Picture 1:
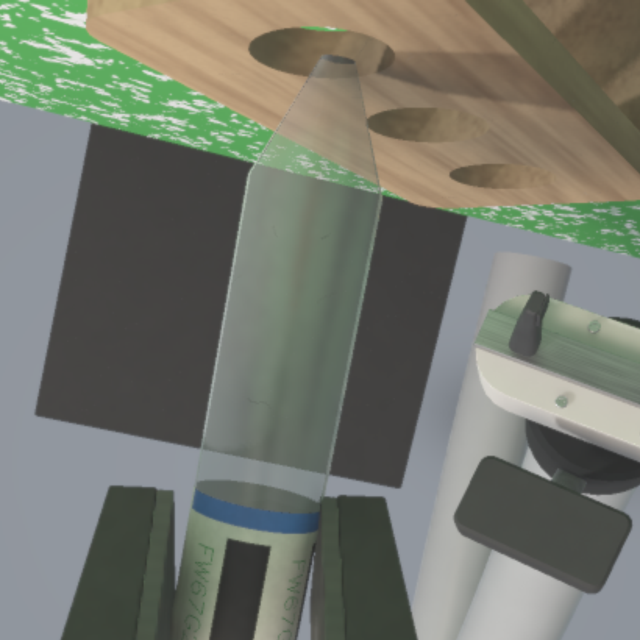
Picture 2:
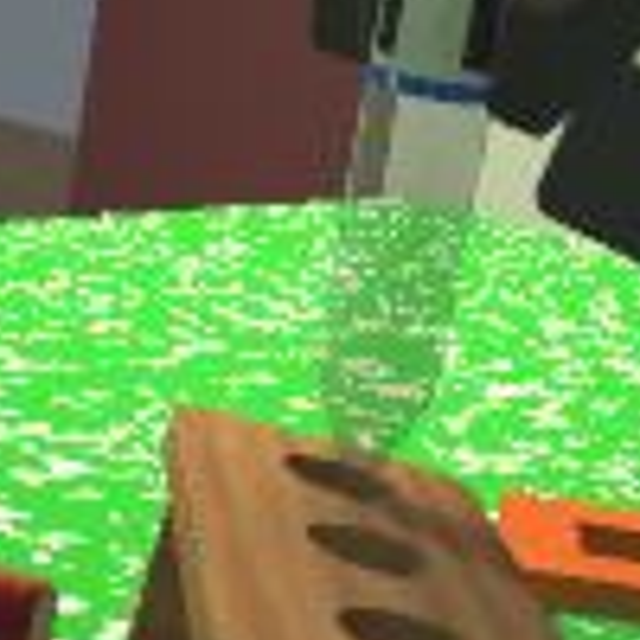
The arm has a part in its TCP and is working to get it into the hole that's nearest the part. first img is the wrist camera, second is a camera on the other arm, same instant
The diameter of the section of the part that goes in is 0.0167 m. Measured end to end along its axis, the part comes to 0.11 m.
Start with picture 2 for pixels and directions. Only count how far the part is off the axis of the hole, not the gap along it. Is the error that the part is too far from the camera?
No

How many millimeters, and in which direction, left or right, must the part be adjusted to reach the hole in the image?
2.0 mm, left

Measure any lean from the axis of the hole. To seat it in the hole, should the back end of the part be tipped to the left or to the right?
right

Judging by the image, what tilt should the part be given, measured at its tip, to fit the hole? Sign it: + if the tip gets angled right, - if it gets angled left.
-8°

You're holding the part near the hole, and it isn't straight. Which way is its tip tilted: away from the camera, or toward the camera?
away

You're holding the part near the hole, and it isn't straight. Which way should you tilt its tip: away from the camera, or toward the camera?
toward
